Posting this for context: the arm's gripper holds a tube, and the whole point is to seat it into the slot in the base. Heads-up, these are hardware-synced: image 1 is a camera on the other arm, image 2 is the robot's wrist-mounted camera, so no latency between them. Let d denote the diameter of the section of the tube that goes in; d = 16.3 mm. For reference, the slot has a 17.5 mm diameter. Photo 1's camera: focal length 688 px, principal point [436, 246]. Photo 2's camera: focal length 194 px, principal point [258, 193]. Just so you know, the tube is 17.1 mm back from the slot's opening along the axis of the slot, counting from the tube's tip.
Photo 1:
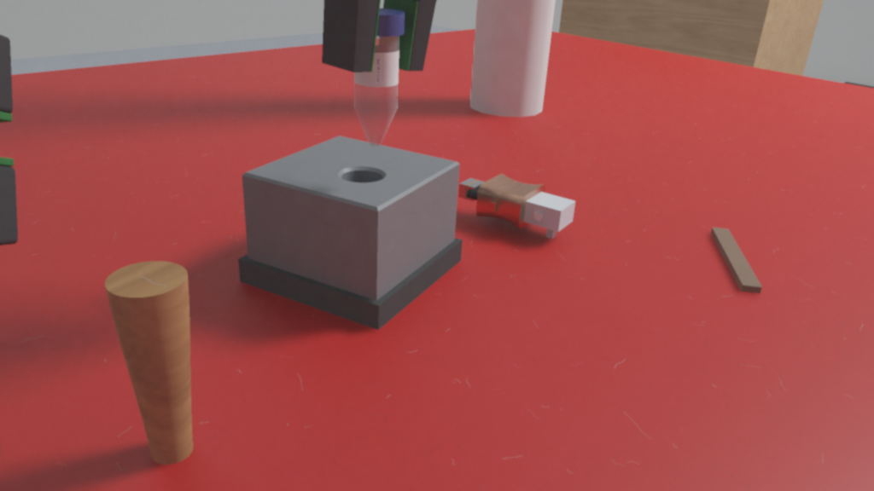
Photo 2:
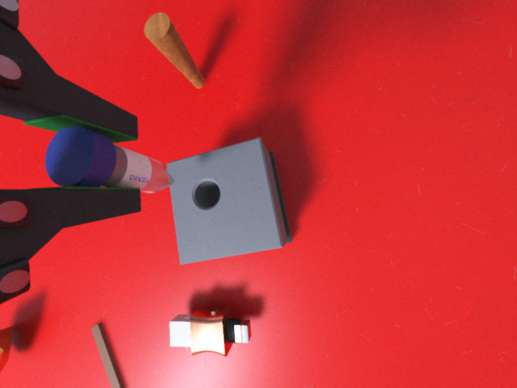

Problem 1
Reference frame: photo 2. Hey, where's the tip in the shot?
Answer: [171, 181]
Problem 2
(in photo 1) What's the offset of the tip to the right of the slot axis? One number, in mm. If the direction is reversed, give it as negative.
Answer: +5.1
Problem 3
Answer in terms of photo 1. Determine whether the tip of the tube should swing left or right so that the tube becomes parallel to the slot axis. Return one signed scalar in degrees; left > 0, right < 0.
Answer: 0
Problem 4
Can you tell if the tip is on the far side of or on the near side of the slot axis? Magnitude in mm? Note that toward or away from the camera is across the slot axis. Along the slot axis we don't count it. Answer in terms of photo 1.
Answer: 13.2 mm to the near side
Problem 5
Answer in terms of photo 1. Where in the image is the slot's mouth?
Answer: [362, 174]
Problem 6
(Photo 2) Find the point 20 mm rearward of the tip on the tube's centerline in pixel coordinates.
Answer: [143, 174]
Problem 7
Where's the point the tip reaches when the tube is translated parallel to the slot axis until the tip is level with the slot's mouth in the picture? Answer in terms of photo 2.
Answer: [188, 185]
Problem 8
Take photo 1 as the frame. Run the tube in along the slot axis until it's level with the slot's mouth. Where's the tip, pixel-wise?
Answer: [374, 185]
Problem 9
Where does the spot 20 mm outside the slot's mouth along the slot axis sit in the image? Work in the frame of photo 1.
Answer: [362, 127]
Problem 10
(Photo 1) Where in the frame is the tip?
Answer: [375, 144]
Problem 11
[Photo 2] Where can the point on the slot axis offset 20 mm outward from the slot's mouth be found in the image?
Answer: [189, 190]
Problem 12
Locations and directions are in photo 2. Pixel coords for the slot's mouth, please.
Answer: [206, 194]
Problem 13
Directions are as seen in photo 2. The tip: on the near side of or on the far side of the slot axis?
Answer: far side
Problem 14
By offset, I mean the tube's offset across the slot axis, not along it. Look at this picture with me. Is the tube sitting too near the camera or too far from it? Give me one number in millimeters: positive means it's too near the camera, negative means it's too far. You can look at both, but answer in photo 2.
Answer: -13.9 mm
